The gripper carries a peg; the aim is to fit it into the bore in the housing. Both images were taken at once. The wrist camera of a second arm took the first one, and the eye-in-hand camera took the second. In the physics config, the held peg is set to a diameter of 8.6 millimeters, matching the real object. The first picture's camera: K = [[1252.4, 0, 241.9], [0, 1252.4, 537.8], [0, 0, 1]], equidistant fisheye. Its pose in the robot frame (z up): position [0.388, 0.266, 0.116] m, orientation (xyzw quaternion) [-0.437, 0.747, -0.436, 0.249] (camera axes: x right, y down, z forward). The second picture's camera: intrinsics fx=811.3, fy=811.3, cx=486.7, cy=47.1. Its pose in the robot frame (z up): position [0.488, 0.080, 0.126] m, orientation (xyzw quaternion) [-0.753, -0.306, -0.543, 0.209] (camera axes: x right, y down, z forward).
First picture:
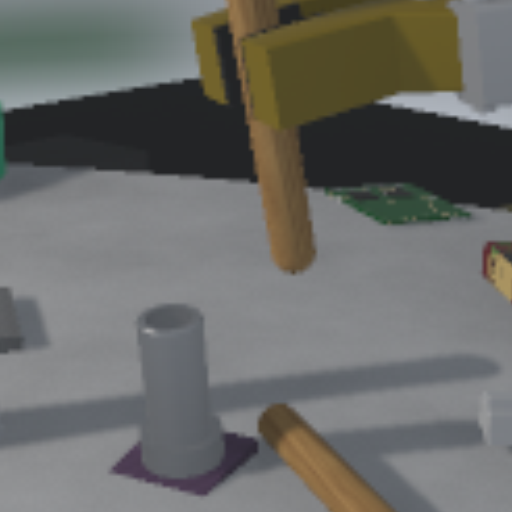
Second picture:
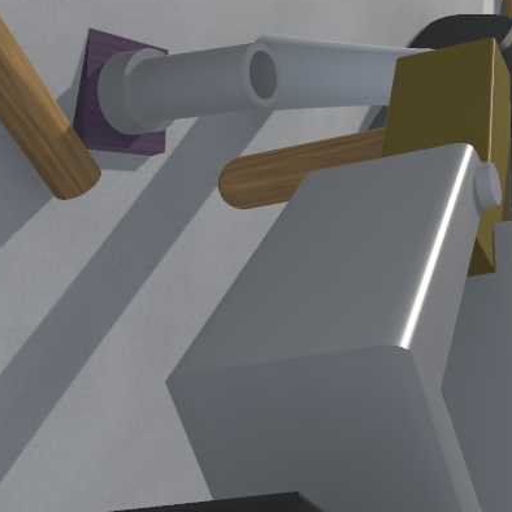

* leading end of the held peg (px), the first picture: [296, 270]
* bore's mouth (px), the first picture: [169, 317]
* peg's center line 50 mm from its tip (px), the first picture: [256, 30]
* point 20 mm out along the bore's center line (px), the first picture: [159, 220]
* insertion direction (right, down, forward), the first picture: [0.06, 0.80, 0.60]
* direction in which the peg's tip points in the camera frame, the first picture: [0.16, 0.75, 0.64]
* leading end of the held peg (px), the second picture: [222, 187]
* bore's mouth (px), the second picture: [263, 75]
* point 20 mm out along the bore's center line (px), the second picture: [358, 62]
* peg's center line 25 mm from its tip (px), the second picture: [362, 159]
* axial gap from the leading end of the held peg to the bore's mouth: 2.9 mm
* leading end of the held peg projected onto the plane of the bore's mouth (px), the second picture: [207, 188]
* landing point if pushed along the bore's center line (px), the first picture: [297, 283]
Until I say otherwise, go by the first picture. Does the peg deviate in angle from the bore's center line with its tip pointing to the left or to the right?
right
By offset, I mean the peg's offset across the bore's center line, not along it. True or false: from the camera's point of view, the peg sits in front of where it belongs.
False
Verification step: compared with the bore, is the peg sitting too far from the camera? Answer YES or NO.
YES
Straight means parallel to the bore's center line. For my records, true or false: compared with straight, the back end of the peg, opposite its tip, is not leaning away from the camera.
True
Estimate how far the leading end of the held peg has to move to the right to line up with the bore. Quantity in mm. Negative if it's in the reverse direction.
-25.1
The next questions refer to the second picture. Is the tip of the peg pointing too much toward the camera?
Yes
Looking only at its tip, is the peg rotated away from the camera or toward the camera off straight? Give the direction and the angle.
Toward the camera, 4.6°
